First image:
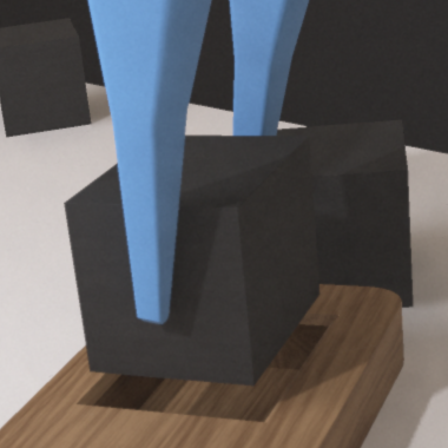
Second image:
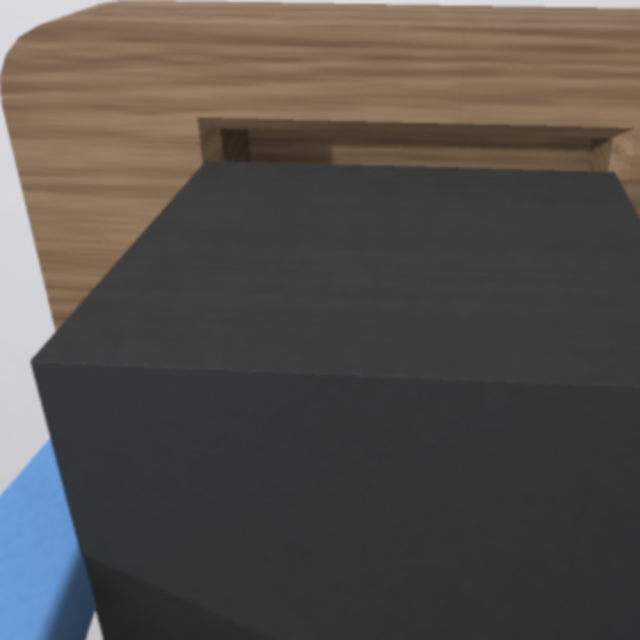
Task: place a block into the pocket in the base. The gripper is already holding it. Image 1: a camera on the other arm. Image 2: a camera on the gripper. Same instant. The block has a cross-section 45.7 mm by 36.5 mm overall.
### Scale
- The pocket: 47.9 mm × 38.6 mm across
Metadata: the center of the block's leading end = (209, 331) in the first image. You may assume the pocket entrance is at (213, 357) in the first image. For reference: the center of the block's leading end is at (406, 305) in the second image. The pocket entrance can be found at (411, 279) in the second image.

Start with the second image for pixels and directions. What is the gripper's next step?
It's lined up and straight, so slide it straight in.
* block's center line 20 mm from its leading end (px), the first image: (200, 246)
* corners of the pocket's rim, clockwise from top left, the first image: (174, 308), (328, 318), (261, 416), (88, 400)
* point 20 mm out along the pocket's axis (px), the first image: (204, 273)
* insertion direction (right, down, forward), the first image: [0.11, 0.90, 0.41]
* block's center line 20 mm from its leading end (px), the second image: (394, 415)
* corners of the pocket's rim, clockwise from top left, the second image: (215, 133), (616, 143), (580, 405), (243, 390)
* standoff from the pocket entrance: 6.5 mm
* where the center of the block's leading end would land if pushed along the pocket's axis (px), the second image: (409, 278)
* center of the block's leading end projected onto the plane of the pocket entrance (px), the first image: (212, 358)
